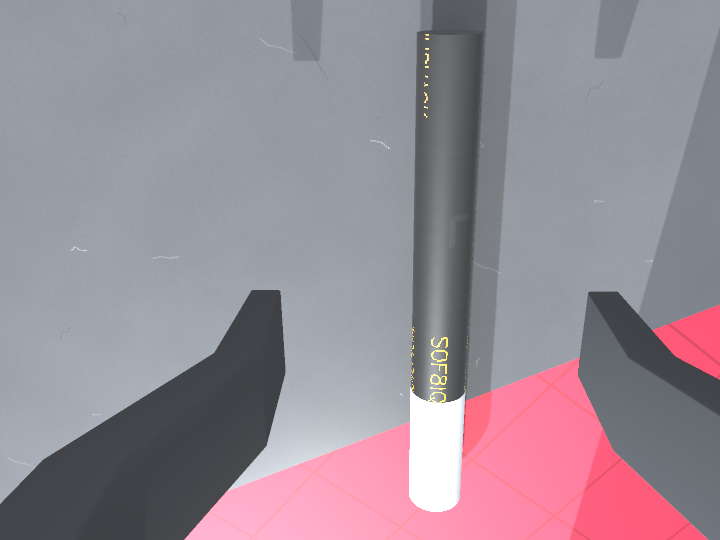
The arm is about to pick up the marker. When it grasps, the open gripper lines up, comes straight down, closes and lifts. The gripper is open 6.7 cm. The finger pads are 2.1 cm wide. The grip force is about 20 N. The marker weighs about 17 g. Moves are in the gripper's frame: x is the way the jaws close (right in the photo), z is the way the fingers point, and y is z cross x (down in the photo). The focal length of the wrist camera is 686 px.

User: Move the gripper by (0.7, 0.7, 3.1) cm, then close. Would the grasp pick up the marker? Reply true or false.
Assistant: false

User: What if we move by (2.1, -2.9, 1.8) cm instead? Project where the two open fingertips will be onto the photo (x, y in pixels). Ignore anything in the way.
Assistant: (376, 188) and (670, 187)

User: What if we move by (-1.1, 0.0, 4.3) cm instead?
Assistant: (264, 260) and (502, 261)

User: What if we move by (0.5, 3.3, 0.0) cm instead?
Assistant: (310, 450) and (586, 454)

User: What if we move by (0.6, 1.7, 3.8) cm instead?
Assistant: (325, 321) and (561, 322)
